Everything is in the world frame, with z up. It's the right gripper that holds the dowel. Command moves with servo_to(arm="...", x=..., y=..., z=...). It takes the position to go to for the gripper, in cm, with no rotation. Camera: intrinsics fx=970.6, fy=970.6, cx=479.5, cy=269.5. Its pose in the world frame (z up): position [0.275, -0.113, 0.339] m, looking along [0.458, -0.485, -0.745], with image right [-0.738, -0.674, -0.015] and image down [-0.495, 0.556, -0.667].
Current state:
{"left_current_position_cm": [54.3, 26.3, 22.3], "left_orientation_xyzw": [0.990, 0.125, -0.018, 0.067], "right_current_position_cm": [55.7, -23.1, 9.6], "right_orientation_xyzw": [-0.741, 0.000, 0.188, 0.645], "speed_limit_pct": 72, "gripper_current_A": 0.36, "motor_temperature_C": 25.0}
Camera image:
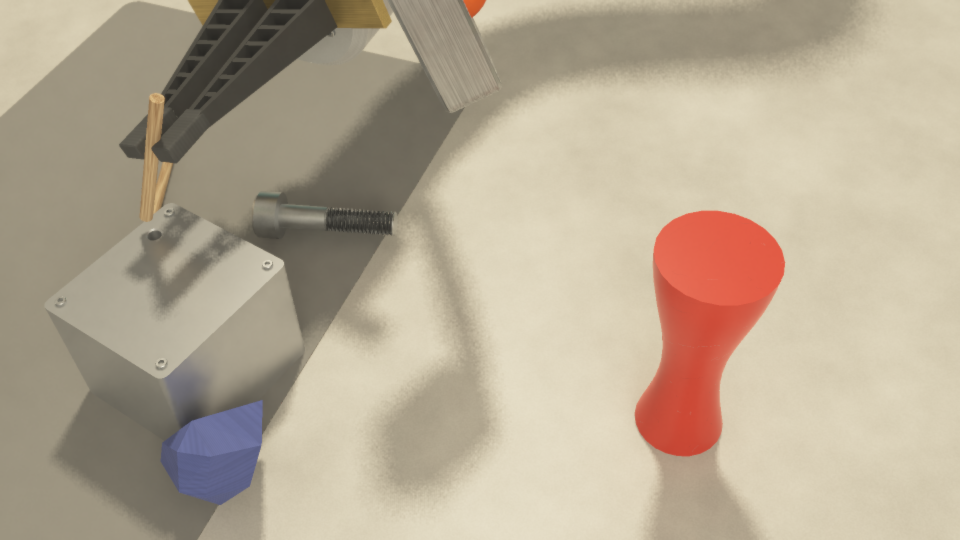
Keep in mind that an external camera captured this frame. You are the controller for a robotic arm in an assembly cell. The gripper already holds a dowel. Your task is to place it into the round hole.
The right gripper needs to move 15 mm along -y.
servo_to(arm="right", x=55.7, y=-24.6, z=9.6)

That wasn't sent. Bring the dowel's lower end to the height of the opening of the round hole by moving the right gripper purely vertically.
servo_to(arm="right", x=55.7, y=-23.1, z=8.9)
